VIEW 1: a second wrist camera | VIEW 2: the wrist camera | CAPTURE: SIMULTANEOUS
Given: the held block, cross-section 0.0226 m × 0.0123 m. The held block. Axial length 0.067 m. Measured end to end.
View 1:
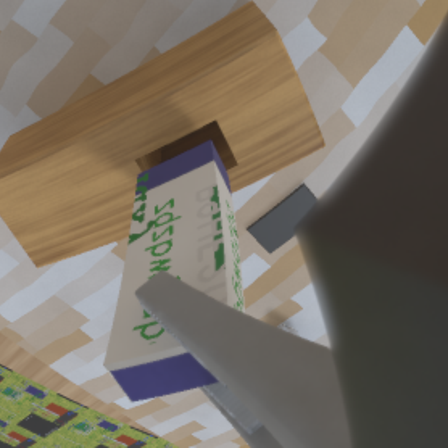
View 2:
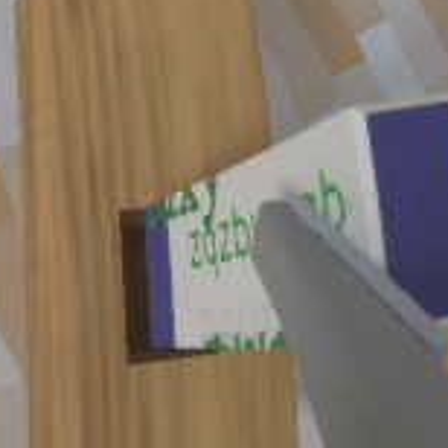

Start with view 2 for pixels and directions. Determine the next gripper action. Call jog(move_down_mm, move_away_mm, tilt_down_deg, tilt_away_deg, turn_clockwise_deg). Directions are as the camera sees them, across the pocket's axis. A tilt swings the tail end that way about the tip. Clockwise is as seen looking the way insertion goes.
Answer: jog(1.1, -0.4, 0, 0, 0)
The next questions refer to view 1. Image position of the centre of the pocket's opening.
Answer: [186, 162]
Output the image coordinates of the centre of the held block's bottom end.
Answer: [183, 173]
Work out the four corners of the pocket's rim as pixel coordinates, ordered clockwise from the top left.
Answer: [134, 159], [216, 119], [238, 164], [158, 201]
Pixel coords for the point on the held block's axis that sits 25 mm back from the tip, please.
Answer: [183, 228]
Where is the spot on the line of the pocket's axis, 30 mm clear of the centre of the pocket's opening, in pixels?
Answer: [188, 225]
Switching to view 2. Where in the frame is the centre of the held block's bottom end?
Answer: [183, 273]
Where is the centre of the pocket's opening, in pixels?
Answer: [170, 282]
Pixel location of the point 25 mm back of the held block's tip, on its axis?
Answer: [246, 260]
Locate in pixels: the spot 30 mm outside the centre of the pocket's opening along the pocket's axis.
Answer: [245, 268]
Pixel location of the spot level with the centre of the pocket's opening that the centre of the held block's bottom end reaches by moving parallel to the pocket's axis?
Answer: [171, 275]
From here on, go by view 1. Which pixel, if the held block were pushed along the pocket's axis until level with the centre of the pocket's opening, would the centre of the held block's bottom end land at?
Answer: [182, 163]
